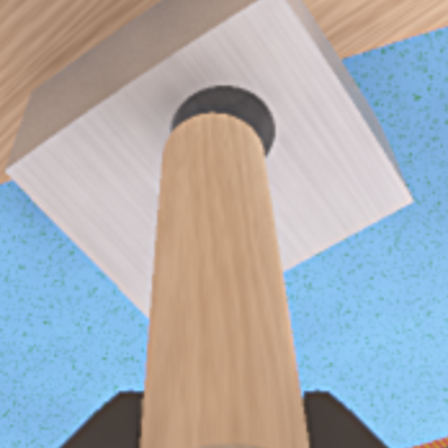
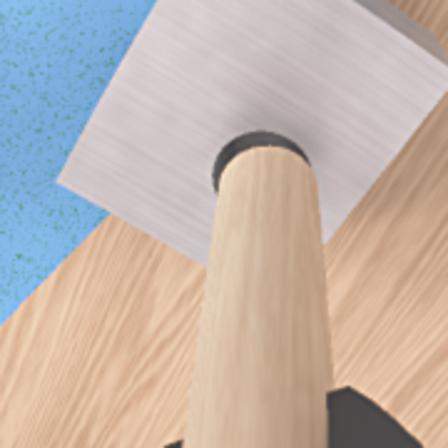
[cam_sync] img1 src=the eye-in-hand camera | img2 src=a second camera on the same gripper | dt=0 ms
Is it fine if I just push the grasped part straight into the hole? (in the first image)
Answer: No. Swing the grasped part's tail end 4° away from the camera, pivoting on its tip. Move the grasped part 4 mm right. Then slide it straight in.
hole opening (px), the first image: (222, 133)
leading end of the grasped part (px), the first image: (213, 160)
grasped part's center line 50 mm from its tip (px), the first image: (216, 255)
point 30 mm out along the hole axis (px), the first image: (228, 185)
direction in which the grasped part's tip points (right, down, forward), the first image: [-0.03, -0.61, 0.79]
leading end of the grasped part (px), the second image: (268, 191)
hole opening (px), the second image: (262, 178)
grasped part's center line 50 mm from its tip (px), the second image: (265, 285)
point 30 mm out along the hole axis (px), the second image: (255, 220)
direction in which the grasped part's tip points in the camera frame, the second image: [0.02, -0.63, 0.78]
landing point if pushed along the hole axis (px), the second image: (271, 172)
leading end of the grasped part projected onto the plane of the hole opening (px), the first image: (211, 135)
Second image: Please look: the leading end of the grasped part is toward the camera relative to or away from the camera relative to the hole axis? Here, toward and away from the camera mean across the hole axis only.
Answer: toward
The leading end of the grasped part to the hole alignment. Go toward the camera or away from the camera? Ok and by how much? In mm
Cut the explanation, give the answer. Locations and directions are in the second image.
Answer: away, 3 mm
